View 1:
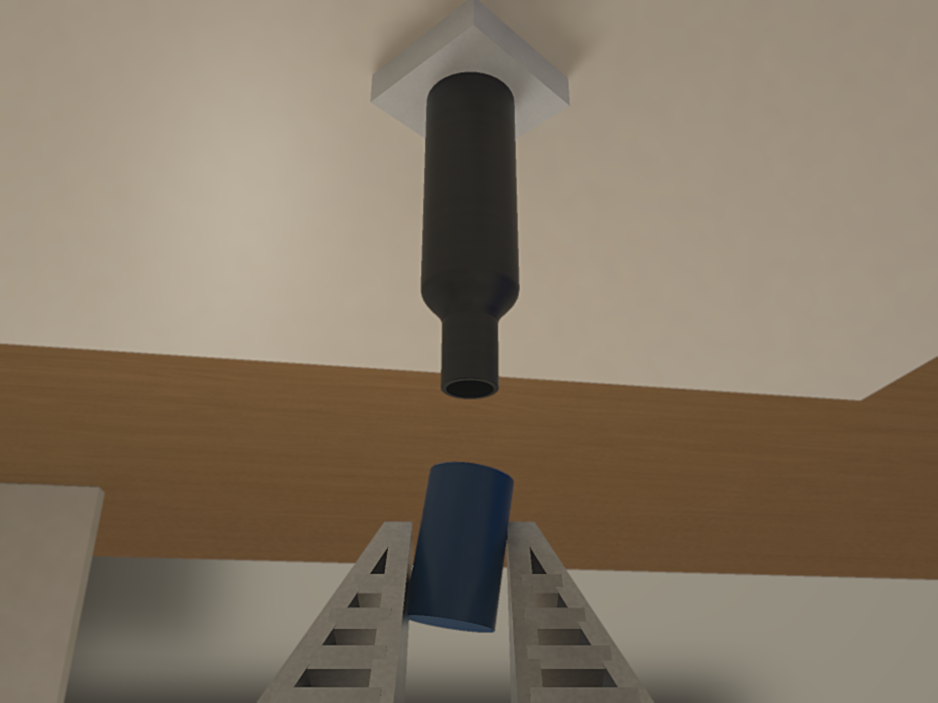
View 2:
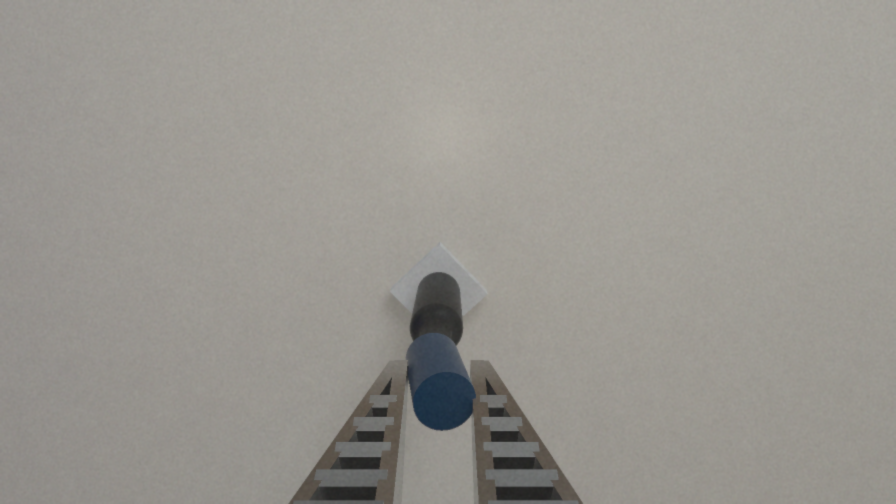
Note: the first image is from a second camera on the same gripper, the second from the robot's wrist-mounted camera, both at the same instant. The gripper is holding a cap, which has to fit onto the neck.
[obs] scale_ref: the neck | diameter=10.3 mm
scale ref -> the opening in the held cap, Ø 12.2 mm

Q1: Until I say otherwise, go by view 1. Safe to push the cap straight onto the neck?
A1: No. Swing the cap's rear end 8° right, pivoting on its leading end. Shift the cap 3.9 mm towards the camera. Then guide it straight on.
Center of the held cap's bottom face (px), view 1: (472, 475)
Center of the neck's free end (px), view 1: (469, 389)
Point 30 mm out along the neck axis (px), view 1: (469, 562)
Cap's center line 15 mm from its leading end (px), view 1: (458, 562)
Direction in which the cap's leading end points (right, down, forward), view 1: [0.15, -0.90, 0.42]
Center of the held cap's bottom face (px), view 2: (432, 357)
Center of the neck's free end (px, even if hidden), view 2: (435, 350)
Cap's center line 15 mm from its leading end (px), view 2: (439, 382)
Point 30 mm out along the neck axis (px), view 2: (432, 397)
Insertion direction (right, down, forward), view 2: [0.00, -0.20, 0.98]
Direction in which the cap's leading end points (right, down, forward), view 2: [-0.15, -0.21, 0.97]
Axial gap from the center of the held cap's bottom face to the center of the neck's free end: 14.4 mm
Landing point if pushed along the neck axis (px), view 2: (433, 338)
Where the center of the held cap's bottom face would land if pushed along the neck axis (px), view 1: (472, 397)
